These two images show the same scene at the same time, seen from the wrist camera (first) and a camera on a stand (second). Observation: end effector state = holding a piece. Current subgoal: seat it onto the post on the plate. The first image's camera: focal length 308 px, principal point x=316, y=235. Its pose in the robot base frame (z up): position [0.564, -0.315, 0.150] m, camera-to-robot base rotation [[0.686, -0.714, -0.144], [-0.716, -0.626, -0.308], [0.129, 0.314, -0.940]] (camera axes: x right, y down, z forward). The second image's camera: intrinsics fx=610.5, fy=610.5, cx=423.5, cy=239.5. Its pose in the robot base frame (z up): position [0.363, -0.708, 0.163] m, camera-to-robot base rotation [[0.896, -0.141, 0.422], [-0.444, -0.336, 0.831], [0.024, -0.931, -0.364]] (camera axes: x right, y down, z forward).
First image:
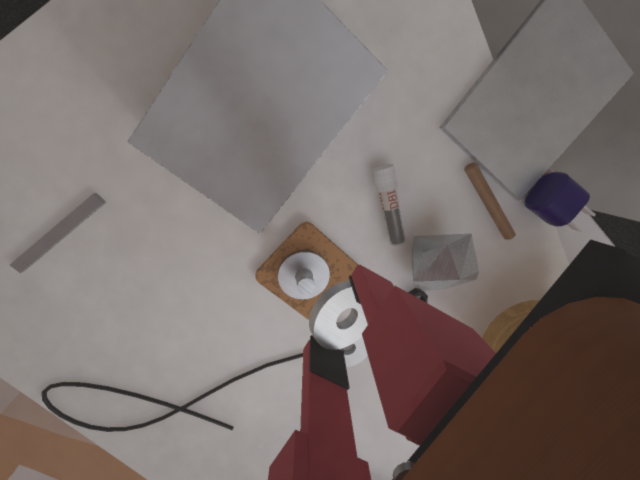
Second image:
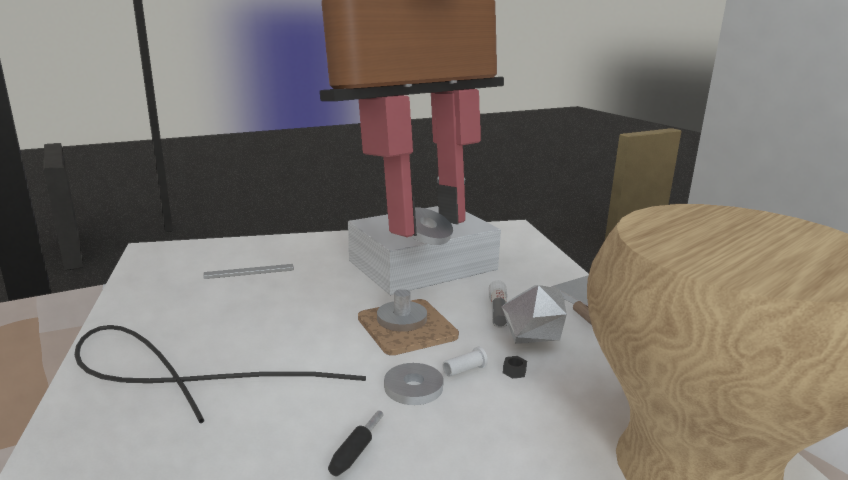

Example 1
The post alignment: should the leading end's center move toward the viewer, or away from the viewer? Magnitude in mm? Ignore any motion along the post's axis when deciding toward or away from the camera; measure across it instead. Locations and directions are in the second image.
Toward, 4.1 mm
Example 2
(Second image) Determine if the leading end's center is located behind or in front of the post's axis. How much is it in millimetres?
Behind, 4.1 mm
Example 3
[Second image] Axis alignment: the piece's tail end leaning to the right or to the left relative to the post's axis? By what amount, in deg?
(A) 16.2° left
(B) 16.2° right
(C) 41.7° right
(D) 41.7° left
B
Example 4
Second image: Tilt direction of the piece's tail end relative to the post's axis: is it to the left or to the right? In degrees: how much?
Right, 16.2°
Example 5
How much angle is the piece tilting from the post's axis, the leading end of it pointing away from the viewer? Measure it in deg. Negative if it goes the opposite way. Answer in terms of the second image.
12.2
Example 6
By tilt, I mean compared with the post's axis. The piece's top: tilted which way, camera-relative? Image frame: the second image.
Toward the camera.
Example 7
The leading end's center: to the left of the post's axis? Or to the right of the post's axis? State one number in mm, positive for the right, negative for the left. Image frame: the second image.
14.1
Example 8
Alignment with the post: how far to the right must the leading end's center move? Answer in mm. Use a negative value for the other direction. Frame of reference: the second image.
-14.1
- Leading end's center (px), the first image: x=340, y=311
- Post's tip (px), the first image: x=306, y=286
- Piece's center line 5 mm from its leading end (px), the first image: x=346, y=318
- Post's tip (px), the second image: x=402, y=292
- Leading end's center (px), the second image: x=425, y=229
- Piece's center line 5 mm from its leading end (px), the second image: x=428, y=223
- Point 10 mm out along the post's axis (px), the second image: x=402, y=278
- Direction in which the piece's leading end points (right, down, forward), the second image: [-0.30, 0.79, 0.53]
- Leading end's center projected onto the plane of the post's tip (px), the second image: x=424, y=290
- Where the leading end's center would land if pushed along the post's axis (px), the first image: x=326, y=272
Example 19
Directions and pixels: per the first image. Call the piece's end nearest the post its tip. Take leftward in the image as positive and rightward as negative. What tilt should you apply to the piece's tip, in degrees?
-17.3°
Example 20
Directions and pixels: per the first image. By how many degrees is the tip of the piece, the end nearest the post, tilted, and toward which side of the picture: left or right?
17.3° to the left
